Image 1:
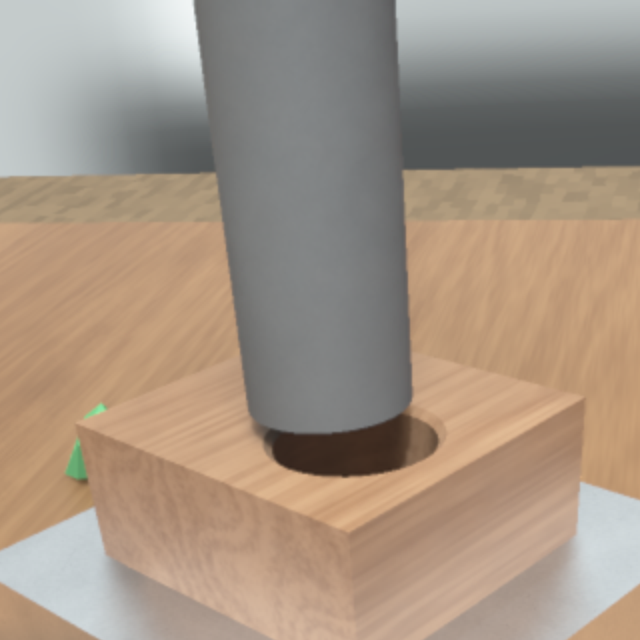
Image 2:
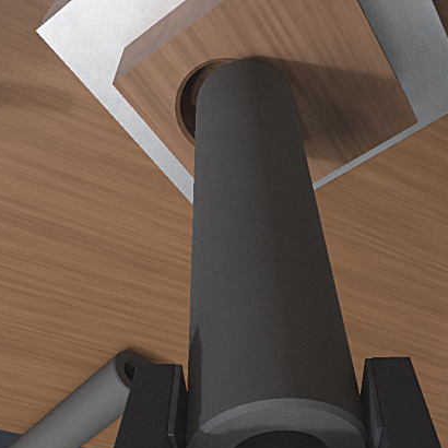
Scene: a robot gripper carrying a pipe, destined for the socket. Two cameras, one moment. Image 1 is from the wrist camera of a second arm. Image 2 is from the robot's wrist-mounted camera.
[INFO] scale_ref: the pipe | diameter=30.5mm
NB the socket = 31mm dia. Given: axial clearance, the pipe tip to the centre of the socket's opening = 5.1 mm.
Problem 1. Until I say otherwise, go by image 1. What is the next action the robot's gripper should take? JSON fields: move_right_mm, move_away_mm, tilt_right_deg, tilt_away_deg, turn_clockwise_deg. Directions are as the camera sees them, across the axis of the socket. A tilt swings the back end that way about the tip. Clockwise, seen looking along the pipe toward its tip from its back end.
{"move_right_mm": 4.0, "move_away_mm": -4.9, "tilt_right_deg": 0, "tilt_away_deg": -2, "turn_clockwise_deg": 0}
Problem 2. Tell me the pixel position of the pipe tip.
[330, 400]
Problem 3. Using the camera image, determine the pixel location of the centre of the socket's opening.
[354, 436]
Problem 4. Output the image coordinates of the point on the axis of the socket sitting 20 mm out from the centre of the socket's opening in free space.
[346, 327]
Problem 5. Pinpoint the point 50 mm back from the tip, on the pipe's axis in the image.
[302, 92]
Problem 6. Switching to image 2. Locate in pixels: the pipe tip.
[245, 109]
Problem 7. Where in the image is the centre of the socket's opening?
[228, 111]
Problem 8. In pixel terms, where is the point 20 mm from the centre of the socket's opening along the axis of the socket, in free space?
[227, 142]
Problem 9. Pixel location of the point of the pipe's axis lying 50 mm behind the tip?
[253, 198]
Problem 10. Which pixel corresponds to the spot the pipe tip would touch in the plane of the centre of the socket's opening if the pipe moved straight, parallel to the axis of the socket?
[245, 102]
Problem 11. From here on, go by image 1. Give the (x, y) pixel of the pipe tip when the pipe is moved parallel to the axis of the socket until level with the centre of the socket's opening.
[332, 427]
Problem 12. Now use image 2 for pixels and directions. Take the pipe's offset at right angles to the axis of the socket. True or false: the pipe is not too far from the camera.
True
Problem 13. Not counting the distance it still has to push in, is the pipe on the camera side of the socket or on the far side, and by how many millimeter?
On the camera side, 3 mm.
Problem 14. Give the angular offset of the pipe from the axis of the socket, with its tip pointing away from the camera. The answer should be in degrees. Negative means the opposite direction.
0
